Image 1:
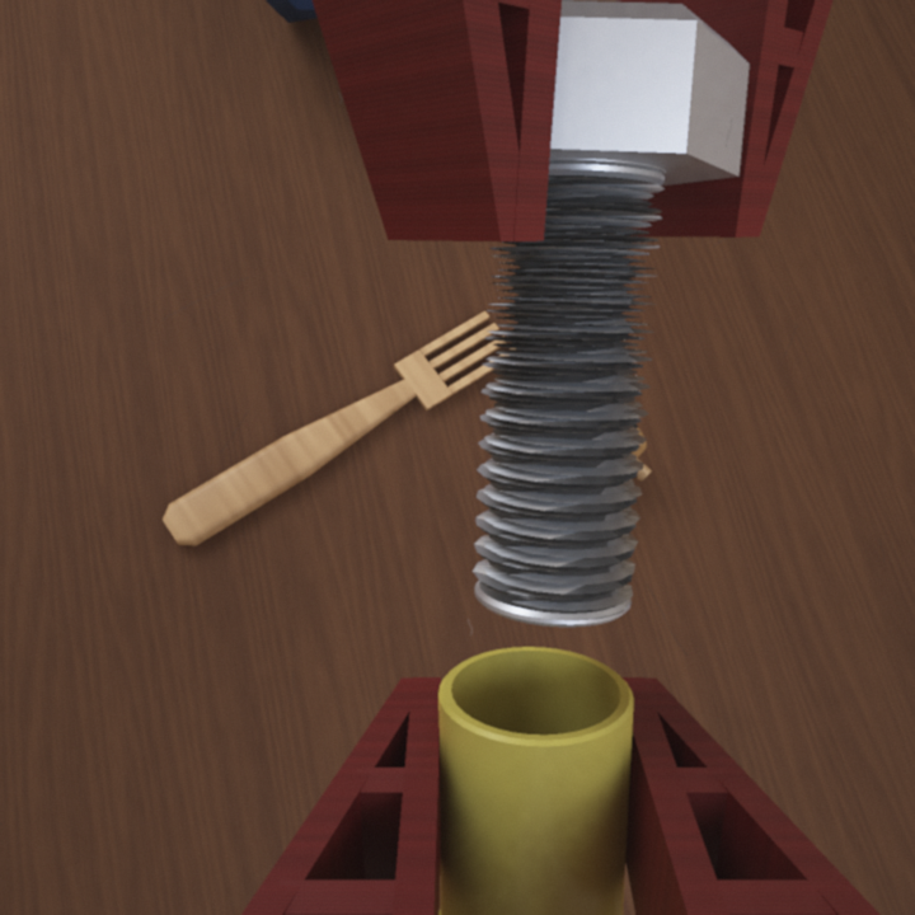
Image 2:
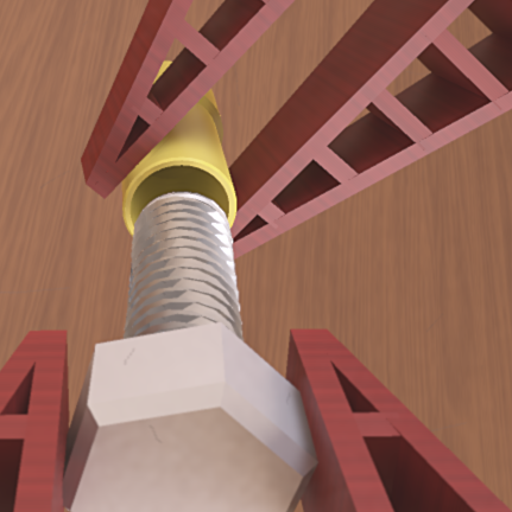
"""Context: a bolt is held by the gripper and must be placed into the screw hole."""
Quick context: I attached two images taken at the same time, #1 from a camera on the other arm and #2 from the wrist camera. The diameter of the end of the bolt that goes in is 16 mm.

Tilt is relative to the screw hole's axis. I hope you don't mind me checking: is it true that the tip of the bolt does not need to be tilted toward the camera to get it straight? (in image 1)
Yes
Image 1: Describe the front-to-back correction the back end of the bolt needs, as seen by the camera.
Leaning toward the camera
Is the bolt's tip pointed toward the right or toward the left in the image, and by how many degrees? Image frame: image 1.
Toward the left, 2°
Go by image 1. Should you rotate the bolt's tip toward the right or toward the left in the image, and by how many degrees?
Toward the right, 2°
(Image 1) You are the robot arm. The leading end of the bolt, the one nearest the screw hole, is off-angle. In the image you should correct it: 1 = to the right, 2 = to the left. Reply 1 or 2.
1
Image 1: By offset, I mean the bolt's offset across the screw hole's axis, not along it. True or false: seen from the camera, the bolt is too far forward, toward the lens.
True
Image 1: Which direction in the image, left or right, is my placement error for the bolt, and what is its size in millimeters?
Right, 1 mm
